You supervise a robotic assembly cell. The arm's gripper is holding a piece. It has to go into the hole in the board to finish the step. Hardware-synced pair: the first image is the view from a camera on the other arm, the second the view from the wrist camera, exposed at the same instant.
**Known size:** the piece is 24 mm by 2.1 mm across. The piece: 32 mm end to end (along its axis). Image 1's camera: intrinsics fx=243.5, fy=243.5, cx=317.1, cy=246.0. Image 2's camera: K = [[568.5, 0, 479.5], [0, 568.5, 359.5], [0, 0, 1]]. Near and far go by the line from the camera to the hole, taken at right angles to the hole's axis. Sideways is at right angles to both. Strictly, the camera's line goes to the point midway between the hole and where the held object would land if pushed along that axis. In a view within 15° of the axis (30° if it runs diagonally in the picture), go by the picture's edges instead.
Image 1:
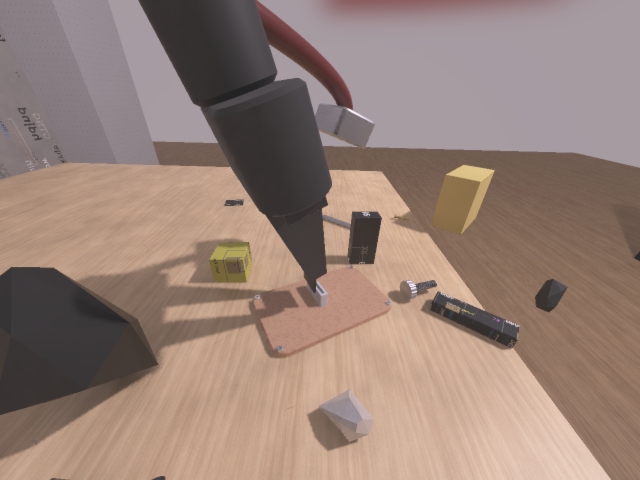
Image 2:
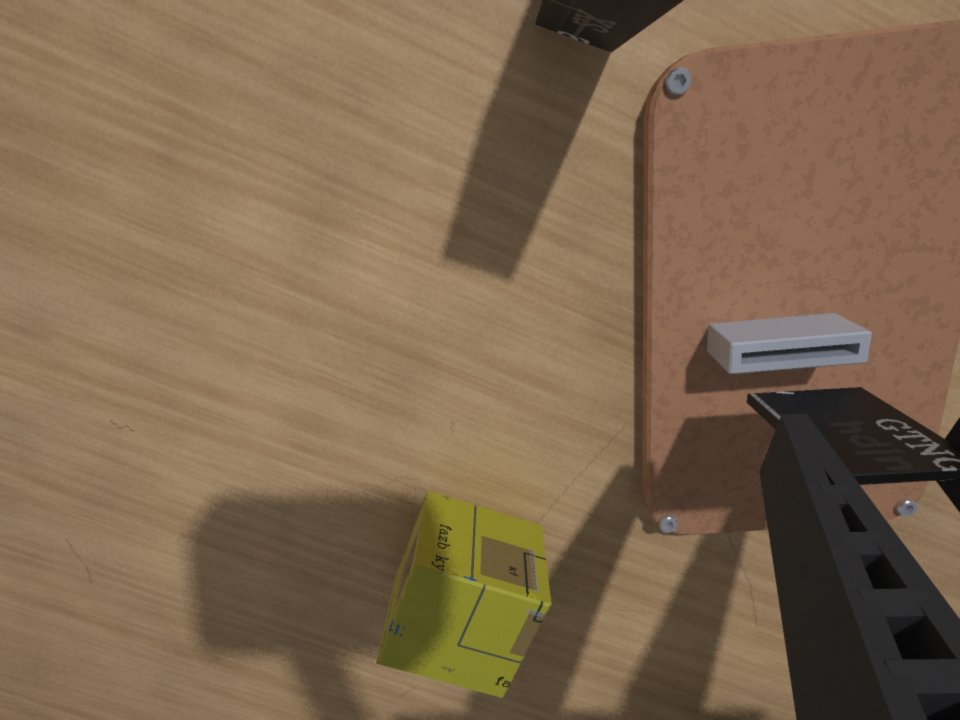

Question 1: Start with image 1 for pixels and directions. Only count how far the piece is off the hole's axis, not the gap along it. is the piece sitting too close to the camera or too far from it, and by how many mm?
too close to the camera, 3.2 mm

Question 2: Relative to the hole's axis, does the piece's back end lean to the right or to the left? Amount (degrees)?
1° right

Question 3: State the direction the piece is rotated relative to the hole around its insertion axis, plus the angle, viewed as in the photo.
clockwise, 3°

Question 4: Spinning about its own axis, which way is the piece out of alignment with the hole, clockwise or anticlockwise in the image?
It's out clockwise.

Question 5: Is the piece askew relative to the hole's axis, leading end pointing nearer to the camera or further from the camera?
further

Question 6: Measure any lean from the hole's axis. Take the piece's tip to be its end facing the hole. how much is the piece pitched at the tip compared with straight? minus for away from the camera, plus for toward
-2°

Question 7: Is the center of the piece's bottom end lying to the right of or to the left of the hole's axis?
left

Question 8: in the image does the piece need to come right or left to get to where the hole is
right
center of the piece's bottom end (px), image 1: (309, 284)
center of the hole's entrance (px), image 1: (316, 285)
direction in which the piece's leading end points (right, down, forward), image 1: [-0.04, 0.83, 0.56]
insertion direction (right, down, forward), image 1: [-0.02, 0.85, 0.53]
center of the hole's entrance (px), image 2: (799, 353)
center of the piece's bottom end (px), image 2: (803, 394)
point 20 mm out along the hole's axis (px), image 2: (855, 392)
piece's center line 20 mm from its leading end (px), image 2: (864, 440)
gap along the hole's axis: 3.8 mm
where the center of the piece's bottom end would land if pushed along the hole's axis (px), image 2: (794, 387)
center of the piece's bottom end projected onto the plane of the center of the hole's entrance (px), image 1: (309, 287)

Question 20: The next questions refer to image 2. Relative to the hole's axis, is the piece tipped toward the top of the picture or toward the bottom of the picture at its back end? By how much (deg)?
2° up

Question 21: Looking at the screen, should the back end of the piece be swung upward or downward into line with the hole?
downward
